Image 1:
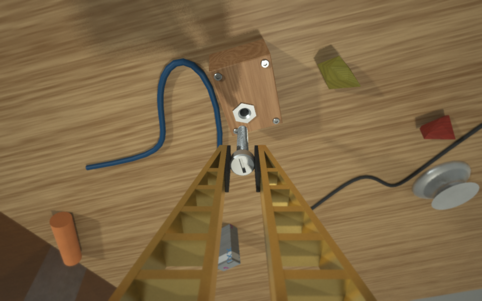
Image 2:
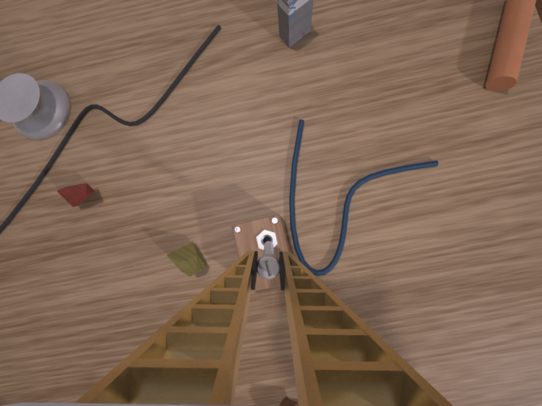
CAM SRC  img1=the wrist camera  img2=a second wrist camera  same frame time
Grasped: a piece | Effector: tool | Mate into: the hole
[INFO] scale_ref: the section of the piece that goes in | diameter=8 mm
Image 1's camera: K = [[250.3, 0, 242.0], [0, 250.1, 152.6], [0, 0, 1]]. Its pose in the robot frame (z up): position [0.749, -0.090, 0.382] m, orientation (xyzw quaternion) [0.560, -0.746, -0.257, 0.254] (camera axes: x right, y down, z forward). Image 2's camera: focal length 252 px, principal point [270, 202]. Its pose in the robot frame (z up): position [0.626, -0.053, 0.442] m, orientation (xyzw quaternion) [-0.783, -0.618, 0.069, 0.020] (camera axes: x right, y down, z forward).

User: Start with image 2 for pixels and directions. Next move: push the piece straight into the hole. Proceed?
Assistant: Not yet. Swing the piece's rear end 4.9° left and 13.2° up in the image, pivoting on its tip. Shift the piece 4.3 mm left and 3.2 mm up in the image. Then slide it straight in.

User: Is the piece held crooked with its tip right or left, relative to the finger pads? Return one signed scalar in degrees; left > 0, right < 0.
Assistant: 0.0
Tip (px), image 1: [242, 129]
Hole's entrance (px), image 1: [244, 113]
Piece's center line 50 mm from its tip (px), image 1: [242, 163]
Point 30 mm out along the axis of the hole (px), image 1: [248, 134]
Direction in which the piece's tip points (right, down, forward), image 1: [0.00, -0.49, 0.87]
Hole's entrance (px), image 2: [266, 240]
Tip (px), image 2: [268, 245]
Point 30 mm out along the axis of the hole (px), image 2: [263, 241]
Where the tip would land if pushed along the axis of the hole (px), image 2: [271, 243]
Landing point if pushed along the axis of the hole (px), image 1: [239, 110]
